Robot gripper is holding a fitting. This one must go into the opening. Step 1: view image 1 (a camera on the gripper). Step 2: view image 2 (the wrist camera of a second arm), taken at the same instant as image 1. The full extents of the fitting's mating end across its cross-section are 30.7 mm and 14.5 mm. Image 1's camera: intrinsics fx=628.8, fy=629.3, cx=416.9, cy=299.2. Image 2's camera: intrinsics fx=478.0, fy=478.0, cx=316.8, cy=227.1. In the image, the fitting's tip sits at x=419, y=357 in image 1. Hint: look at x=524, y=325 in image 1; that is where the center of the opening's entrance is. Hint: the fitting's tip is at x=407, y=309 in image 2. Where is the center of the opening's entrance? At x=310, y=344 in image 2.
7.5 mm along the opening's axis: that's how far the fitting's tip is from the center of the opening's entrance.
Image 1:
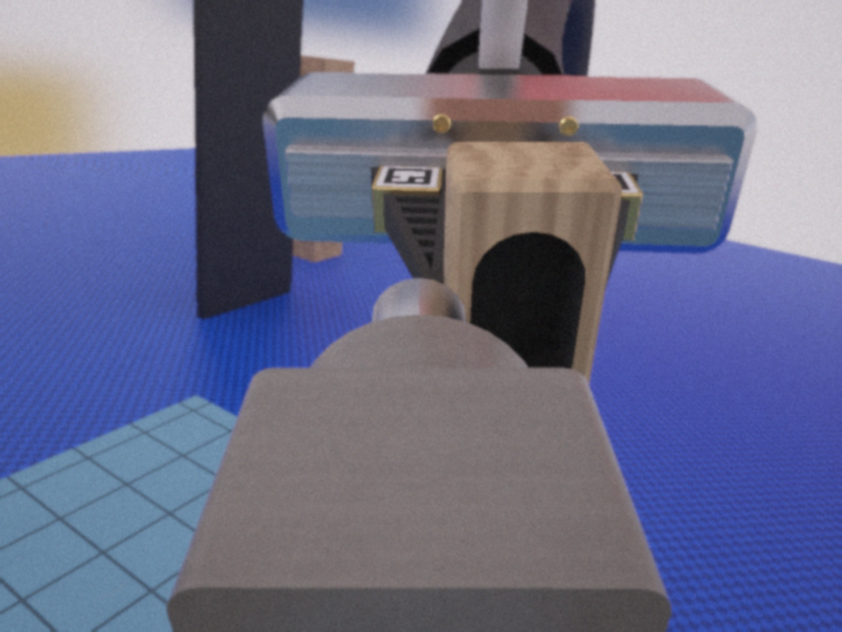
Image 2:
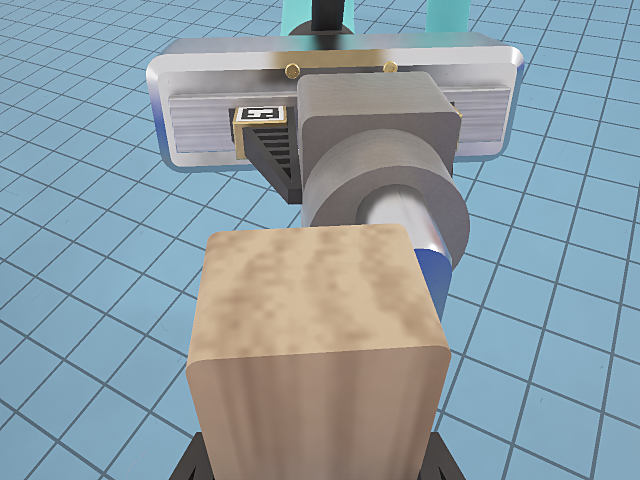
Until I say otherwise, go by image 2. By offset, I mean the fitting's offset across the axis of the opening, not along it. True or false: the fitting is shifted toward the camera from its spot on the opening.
False
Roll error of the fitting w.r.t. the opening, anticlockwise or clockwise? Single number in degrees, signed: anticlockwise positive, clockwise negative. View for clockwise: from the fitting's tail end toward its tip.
0.0
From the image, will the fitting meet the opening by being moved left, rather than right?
Yes
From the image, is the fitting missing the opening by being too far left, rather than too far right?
No
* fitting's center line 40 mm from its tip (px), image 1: x=418, y=571
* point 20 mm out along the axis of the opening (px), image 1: x=544, y=399
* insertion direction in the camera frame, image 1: [0.00, -0.50, 0.86]
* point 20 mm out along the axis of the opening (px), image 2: x=303, y=263
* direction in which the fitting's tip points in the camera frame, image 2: [0.08, 0.61, -0.79]
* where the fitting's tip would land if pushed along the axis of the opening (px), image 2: x=417, y=342
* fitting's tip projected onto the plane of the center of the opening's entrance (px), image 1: x=419, y=331
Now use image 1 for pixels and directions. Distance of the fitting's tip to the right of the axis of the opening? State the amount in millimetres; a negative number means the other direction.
-18.2
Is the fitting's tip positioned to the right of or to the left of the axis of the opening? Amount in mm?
left, 18.2 mm
